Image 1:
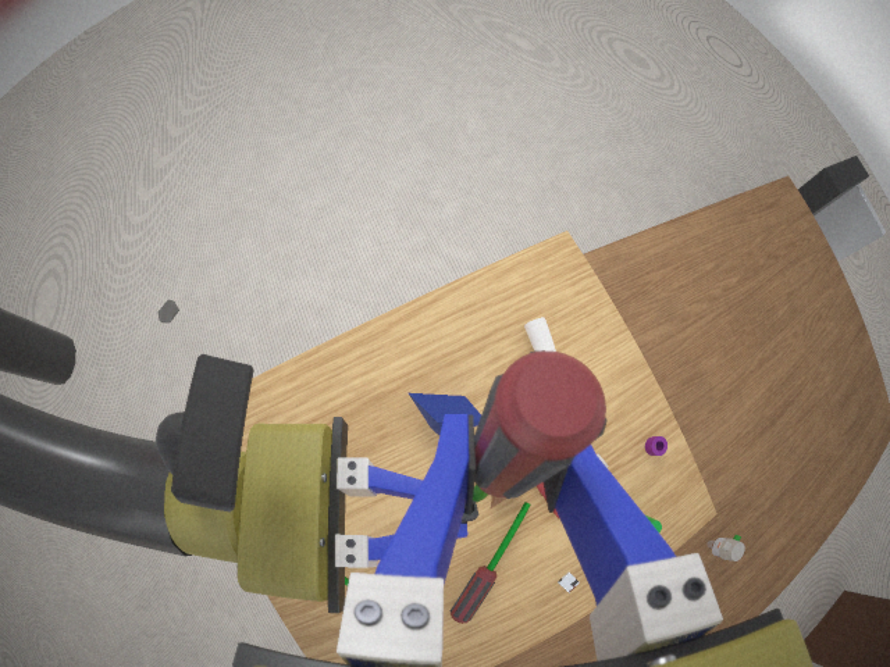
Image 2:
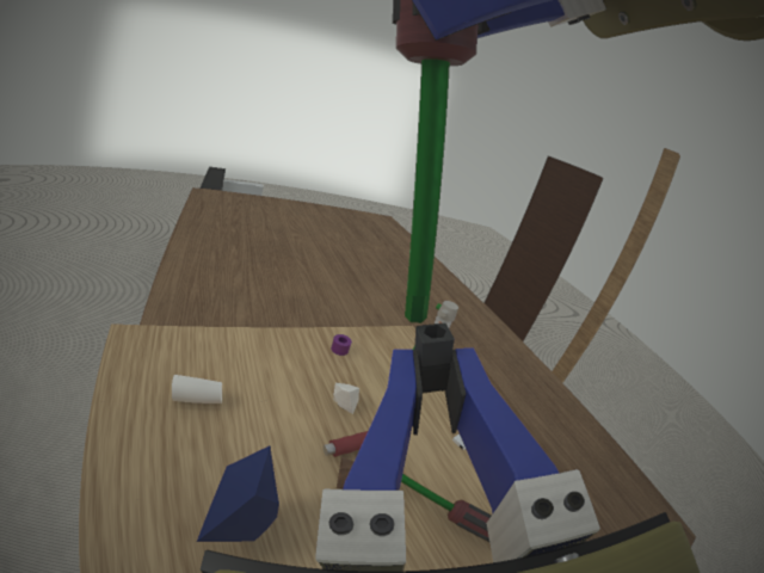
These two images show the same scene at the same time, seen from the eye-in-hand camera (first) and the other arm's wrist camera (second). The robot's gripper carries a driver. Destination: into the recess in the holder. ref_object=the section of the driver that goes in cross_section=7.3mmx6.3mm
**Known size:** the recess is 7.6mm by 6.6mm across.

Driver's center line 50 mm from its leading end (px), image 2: (429, 157)

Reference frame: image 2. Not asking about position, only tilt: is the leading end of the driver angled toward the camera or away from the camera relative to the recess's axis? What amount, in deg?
Toward, 0.9 deg
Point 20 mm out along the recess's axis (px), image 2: (440, 274)
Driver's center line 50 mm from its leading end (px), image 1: (490, 479)

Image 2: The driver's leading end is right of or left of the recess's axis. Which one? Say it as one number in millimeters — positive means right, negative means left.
-6.4
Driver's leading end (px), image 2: (415, 318)

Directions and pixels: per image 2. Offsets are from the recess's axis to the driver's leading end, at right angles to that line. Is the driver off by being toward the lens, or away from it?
Away from the lens, 4.0 mm.
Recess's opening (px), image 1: (467, 507)
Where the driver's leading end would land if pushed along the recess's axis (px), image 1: (476, 496)
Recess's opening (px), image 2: (434, 331)

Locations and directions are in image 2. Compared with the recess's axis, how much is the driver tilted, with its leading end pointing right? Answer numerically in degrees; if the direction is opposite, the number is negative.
-2.3

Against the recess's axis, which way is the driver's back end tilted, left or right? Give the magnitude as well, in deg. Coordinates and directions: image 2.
Right, 2.3 deg
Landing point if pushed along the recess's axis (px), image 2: (415, 323)
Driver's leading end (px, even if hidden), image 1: (477, 495)
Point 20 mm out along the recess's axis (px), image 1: (470, 502)

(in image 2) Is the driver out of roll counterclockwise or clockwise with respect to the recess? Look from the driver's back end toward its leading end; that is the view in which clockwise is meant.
Clockwise
